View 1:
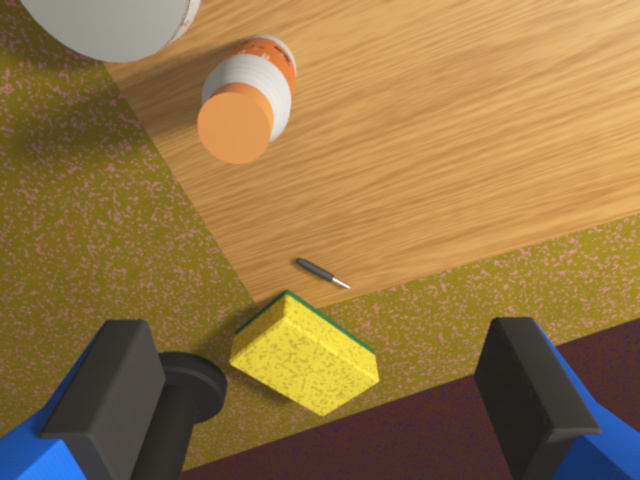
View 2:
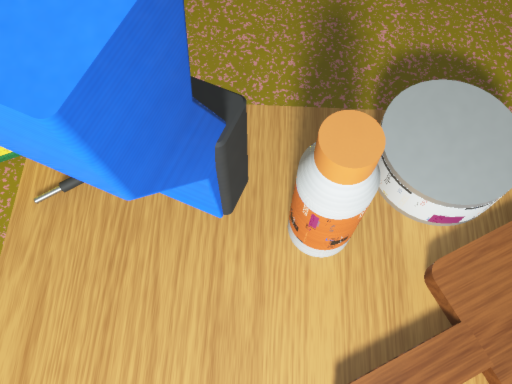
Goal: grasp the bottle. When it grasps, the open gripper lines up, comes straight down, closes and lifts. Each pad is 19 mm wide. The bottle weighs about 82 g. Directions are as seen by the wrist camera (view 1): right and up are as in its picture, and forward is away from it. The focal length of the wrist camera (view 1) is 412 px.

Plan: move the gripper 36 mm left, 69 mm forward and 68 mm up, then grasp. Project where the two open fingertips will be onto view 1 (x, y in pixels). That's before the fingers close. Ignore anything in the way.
[135, 139] and [326, 138]

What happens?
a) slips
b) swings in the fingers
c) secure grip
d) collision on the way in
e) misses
c
